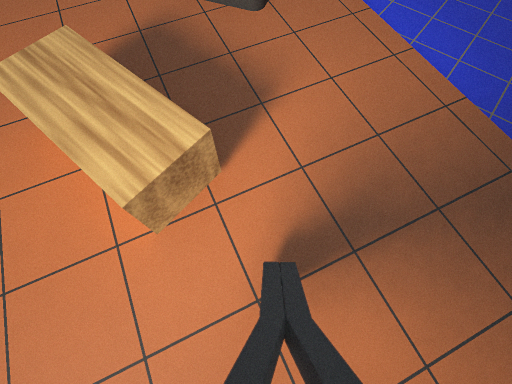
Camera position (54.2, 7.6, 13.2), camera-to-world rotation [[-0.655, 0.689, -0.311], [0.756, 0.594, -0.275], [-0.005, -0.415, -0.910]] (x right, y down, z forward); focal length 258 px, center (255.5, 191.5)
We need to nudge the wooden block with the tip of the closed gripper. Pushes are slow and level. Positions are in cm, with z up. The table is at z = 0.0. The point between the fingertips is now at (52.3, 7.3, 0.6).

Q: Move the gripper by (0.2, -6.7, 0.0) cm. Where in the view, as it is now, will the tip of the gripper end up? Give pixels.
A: (179, 190)

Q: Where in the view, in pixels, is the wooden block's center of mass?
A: (109, 125)

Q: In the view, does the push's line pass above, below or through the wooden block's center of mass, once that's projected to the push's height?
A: Through it

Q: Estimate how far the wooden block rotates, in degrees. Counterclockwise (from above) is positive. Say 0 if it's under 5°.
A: 0
